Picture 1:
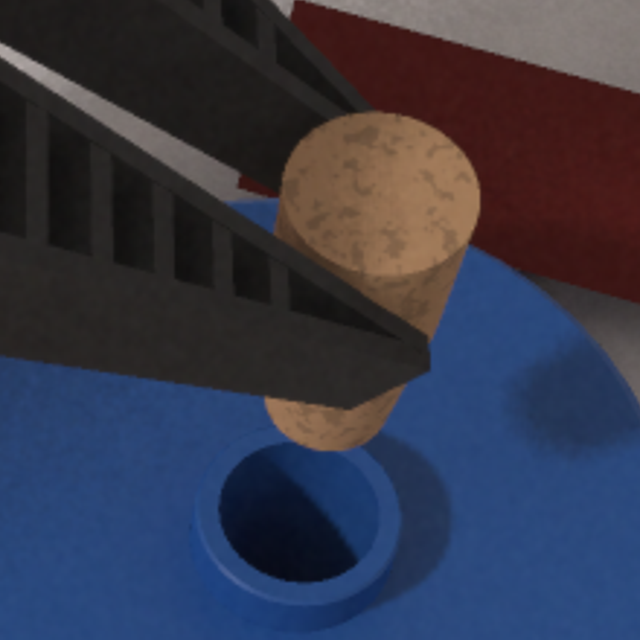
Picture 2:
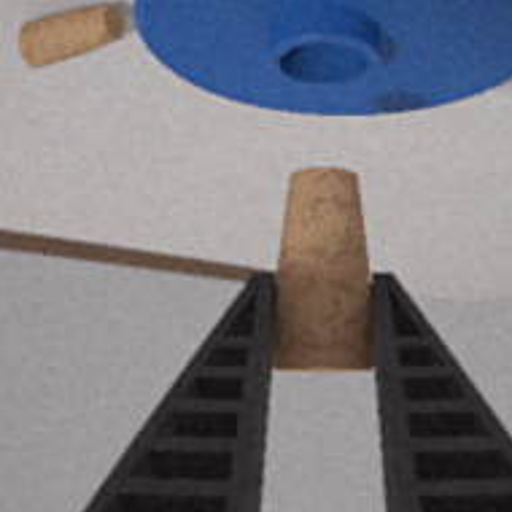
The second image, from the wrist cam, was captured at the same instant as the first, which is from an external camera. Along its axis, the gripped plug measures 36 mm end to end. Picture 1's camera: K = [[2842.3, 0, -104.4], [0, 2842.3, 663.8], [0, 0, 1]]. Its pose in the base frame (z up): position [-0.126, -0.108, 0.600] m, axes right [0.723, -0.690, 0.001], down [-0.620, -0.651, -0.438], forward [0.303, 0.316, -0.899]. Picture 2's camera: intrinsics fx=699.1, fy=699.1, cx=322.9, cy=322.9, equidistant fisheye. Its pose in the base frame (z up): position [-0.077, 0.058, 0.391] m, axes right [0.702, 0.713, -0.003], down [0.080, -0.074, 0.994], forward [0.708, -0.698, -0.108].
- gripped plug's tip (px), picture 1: x=327, y=397
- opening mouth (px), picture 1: x=299, y=511
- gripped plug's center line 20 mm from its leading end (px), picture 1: x=355, y=288
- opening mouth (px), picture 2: x=323, y=64
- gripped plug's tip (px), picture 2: x=323, y=178
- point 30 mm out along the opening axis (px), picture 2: x=323, y=209
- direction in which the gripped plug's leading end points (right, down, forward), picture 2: [0.00, -0.99, 0.11]
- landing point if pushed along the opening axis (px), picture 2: x=324, y=64
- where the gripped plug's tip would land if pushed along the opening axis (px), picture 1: x=297, y=510
